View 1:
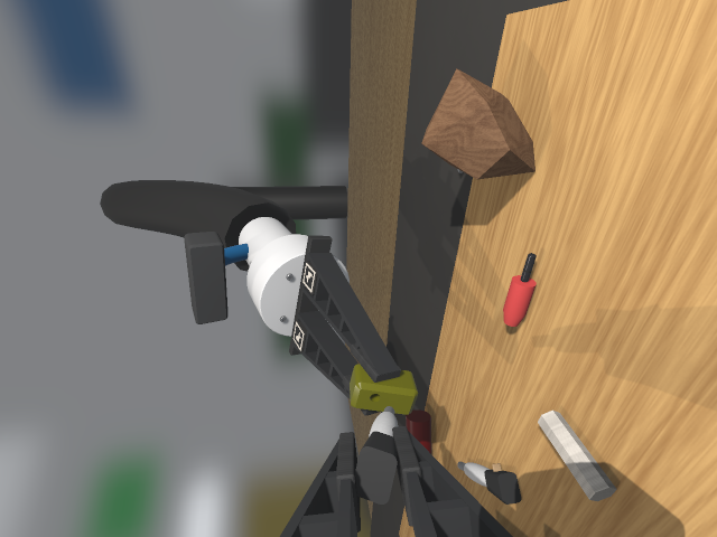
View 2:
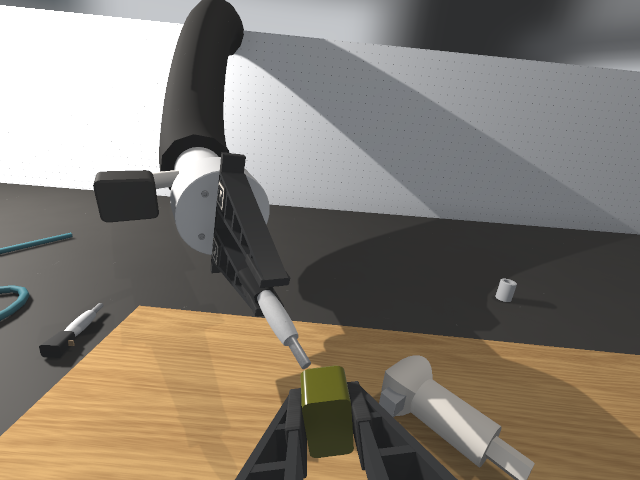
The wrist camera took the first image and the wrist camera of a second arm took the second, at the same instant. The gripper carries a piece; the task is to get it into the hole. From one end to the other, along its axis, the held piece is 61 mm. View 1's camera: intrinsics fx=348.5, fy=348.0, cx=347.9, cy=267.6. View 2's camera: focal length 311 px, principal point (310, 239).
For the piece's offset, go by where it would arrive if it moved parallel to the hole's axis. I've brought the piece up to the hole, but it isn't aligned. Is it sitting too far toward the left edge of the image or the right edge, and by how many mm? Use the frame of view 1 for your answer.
The right edge, 6 mm

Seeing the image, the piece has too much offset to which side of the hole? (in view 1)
The right

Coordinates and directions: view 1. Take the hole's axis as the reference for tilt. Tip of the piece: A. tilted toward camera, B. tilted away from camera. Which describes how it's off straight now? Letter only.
B

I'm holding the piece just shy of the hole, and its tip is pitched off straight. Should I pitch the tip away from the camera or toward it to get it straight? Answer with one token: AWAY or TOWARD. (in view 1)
TOWARD

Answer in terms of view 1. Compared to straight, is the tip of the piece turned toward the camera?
No

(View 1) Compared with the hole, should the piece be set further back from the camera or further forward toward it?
Further back

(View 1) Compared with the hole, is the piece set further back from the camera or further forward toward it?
Further forward

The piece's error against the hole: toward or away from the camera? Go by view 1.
Toward

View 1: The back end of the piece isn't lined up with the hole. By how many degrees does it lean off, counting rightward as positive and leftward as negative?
-8°

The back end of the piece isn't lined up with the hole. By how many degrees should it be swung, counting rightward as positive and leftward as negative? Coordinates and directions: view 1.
+8°

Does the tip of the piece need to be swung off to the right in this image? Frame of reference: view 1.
No.
